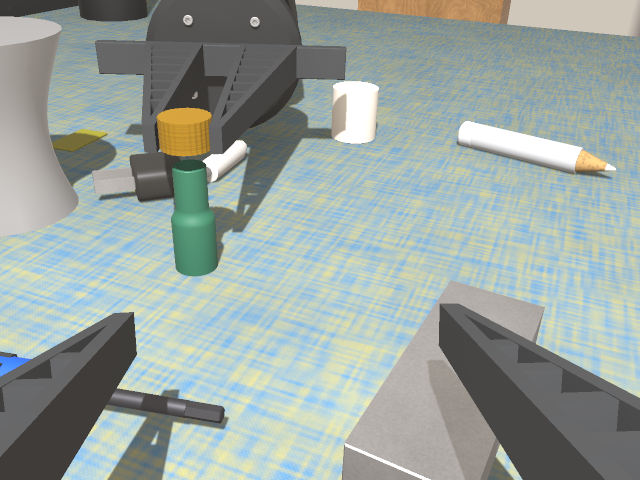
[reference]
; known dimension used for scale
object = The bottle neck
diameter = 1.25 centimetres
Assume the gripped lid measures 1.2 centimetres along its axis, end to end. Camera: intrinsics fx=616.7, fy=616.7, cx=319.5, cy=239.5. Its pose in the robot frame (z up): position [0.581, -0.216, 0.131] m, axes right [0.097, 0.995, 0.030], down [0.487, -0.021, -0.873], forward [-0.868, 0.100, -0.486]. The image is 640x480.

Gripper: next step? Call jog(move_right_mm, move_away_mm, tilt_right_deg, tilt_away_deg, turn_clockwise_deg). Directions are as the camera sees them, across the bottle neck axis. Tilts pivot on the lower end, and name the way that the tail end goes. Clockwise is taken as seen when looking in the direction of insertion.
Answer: jog(0.3, -0.1, 0, 0, 0)
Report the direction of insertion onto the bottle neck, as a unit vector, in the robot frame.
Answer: [0.00, 0.00, -1.00]
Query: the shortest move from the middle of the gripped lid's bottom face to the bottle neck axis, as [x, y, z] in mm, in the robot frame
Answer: [0.0, 0.3, 0.0]
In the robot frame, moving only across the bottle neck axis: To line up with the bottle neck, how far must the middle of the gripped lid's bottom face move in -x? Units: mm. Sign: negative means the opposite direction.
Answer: 0.0
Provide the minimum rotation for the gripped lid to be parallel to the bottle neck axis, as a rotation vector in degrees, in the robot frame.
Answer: [0, 0, 0]
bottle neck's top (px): (189, 165)
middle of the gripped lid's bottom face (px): (186, 146)
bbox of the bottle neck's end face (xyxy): [171, 159, 206, 172]
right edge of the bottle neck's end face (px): (206, 164)
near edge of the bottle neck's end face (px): (189, 172)
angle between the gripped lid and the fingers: 90°
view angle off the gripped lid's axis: 70°
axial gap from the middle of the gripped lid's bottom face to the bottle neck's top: 7.4 mm
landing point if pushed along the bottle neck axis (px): (188, 165)
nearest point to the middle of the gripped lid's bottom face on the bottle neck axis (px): (187, 146)
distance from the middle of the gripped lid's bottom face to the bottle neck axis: 0.3 mm
